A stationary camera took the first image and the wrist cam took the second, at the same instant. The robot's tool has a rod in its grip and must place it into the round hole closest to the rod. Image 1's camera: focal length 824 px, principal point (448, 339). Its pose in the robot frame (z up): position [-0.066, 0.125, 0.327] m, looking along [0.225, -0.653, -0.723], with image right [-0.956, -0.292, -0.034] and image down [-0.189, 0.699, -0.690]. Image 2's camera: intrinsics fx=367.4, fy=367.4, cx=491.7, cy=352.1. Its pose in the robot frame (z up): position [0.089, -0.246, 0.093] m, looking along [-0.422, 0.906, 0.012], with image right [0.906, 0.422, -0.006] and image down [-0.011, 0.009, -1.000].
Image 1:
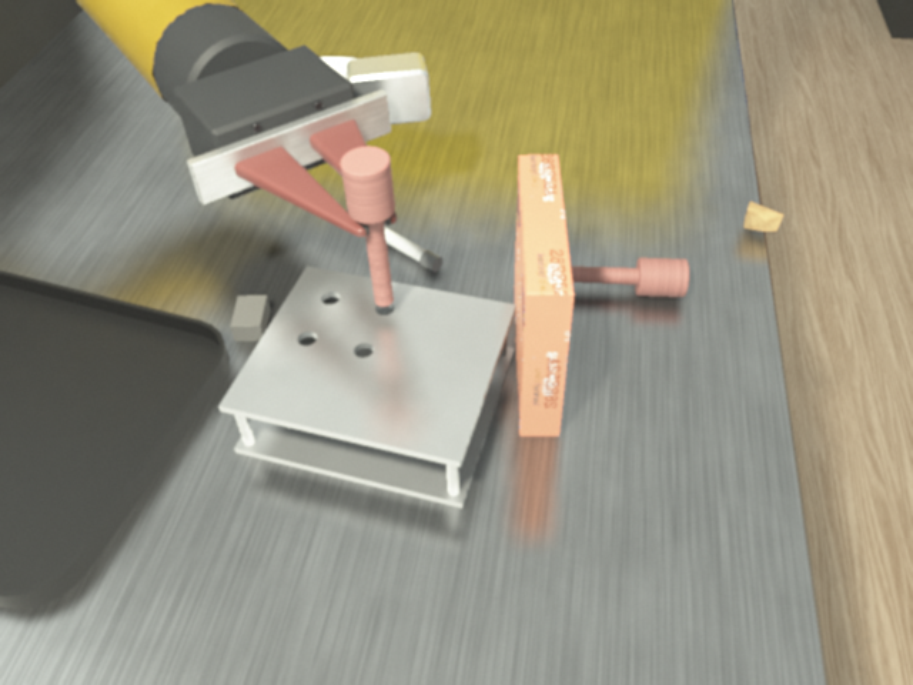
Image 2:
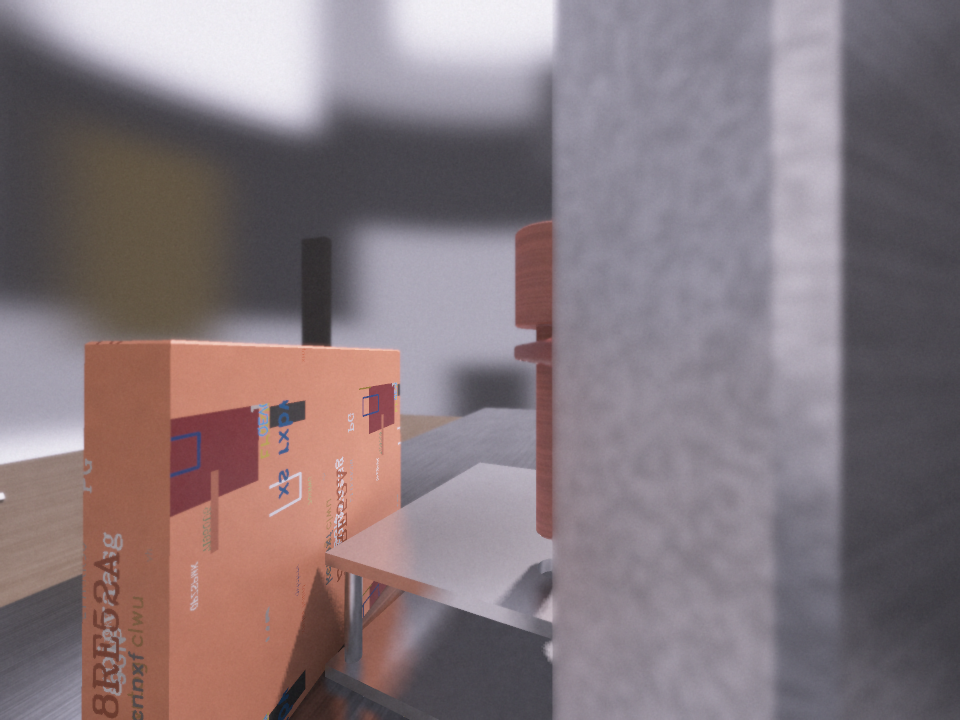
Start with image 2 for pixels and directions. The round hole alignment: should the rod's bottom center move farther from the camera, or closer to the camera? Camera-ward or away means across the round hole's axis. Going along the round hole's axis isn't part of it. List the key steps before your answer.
Image 2: bottom at (552, 533), round hole at (555, 568)
Image 1: bottom at (384, 300), round hole at (384, 308)
Let g be the gap along the axis, d the offset away from image 2's camera, and s the offset to the right in image 2
s ≈ -0.7 mm
In image 2 it looks 8.4 mm out along the axis: 0.87 g + 0.49 d = 8.4
In image 1 it looks 3.9 mm out along the axis: 0.72 g - 0.68 d + 0.11 s = 3.9
Solving: g = 8.1 mm, d = 2.7 mm
So: Closer

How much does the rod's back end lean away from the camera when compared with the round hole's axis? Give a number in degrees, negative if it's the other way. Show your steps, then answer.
If it were straight, the rod would be seen about 65° from end-on
It's seen about 65° from end-on
Its back end leans 65 - 65 = 0°
So: 0

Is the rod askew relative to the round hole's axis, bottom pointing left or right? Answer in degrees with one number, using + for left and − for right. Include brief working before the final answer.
Bottom at (552, 533)
50 mm back along its center line: (552, 352)
If it were straight, that would be at (551, 352)
The difference has a component of 1.4 px right
At about 3.64 px/mm, that's 1.4 / 3.64 = 0.4 mm
Its back end leans asin(0.4 / 50) = 0° that way
So: 0
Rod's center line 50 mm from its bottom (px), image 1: (373, 221)
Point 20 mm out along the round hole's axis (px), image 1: (381, 279)
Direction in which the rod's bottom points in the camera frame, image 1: [0.04, 0.69, 0.73]
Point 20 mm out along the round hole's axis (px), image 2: (555, 493)
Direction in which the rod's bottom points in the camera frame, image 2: [0.00, 1.00, -0.02]
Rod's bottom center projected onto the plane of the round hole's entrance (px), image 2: (553, 562)
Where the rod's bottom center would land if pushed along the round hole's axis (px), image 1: (385, 312)
